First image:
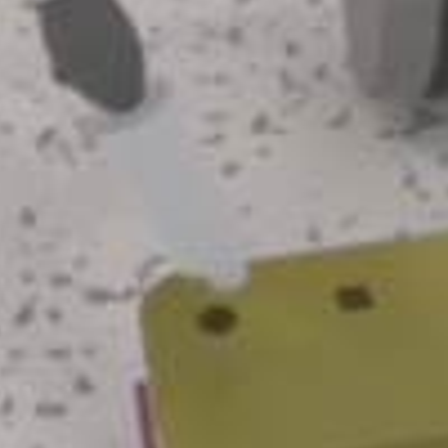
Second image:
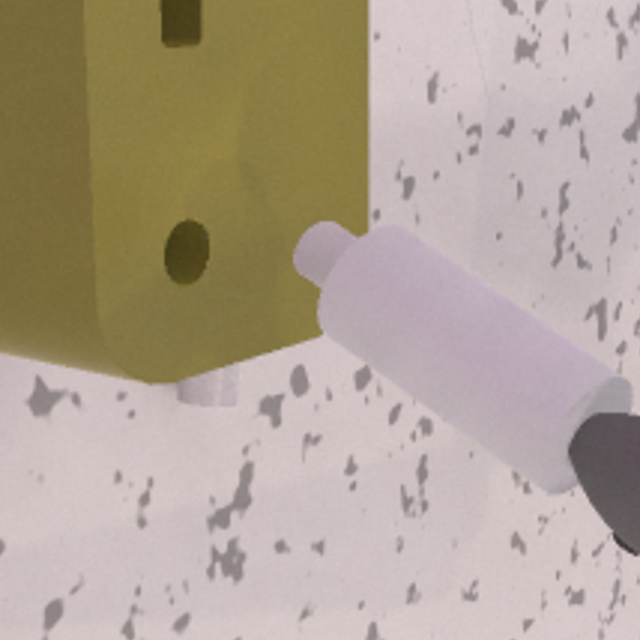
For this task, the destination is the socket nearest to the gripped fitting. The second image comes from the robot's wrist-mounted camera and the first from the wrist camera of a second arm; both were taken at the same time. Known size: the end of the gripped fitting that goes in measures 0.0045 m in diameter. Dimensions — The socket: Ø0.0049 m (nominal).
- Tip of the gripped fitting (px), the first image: [230, 276]
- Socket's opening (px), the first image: [217, 319]
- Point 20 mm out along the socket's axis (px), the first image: [210, 198]
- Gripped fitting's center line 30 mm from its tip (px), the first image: [112, 76]
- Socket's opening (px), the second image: [188, 253]
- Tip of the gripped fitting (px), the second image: [315, 246]
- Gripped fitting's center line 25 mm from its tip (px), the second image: [570, 424]
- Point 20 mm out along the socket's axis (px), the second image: [414, 293]
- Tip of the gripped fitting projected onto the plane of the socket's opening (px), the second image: [210, 228]
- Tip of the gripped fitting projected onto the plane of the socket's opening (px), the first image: [232, 332]

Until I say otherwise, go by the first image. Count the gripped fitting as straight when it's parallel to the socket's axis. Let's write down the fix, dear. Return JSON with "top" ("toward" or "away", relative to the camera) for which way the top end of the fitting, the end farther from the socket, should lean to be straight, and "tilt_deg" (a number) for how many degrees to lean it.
{"top": "toward", "tilt_deg": 3}

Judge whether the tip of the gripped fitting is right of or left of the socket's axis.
Right

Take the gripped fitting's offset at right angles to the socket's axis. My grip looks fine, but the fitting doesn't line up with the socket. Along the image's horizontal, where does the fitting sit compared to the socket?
To the right of it.

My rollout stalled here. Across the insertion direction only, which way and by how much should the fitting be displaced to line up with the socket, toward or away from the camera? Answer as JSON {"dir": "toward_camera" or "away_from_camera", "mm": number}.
{"dir": "away_from_camera", "mm": 2}
